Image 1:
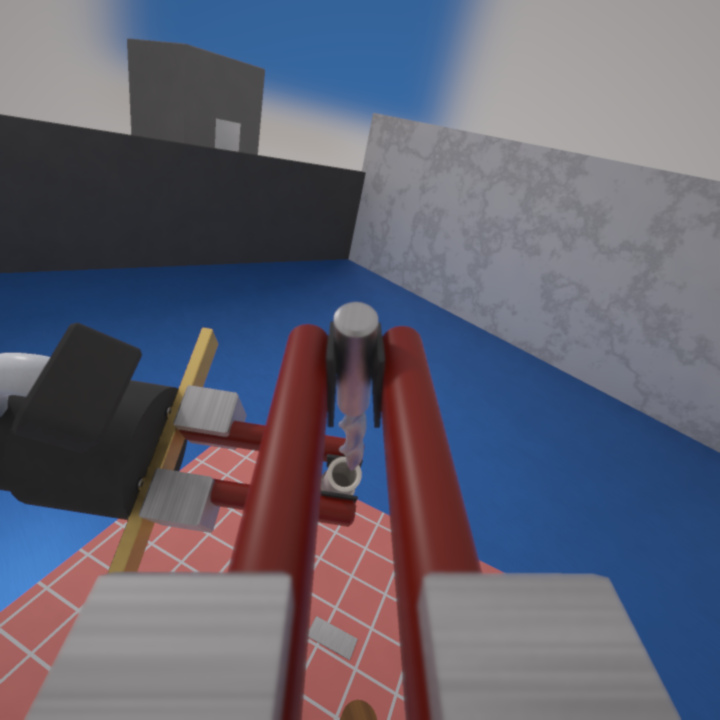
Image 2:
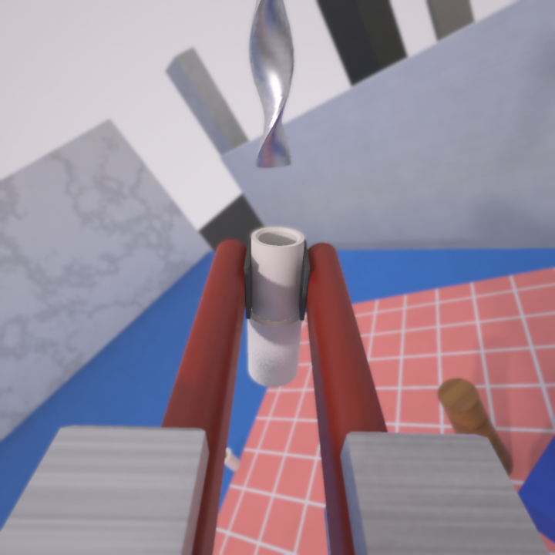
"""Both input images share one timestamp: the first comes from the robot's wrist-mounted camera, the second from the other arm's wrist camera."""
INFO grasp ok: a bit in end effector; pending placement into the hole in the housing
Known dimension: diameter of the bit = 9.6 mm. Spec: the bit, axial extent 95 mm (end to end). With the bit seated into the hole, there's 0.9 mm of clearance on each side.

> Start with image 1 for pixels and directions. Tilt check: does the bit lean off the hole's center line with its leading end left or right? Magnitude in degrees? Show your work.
Leading end at (351, 458)
50 mm back along its center line: (353, 406)
If it were straight, that would be at (376, 417)
The difference has a component of 23.1 px left
At about 3.22 px/mm, that's 23.1 / 3.22 = 7.2 mm
Its tail end leans asin(7.2 / 50) = 8° that way, so its leading end points right
Answer: 8° right

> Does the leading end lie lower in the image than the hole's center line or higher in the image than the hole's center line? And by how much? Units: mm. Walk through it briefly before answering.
Leading end at (351, 458), hole at (344, 473)
Gap along the axis ≈ 19.9 mm
Pushed straight in, it lands at (344, 470)
Its miss has a component of 3.8 px toward the top of the picture
Scale that way ≈ 2.24 px/mm
Offset = 3.8 / 2.24 = 1.7 mm
Answer: 1.7 mm higher
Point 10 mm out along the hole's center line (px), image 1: (347, 468)
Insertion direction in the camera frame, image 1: [-0.17, 0.46, 0.87]
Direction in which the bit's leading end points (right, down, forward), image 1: [-0.03, 0.53, 0.85]
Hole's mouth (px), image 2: (277, 236)
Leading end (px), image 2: (274, 164)
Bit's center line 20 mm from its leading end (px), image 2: (272, 72)
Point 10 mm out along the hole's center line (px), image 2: (279, 202)
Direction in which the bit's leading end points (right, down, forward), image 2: [0.02, 0.78, 0.63]
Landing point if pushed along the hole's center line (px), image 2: (272, 236)

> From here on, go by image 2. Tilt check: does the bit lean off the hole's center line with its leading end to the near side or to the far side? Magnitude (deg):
9° to the far side
